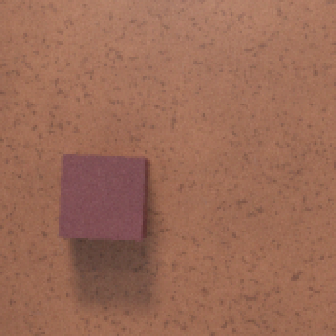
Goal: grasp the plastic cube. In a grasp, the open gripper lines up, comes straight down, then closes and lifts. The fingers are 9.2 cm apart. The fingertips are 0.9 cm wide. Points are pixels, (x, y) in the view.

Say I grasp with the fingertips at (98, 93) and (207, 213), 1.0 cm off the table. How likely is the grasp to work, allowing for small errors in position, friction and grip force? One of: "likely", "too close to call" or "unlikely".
unlikely
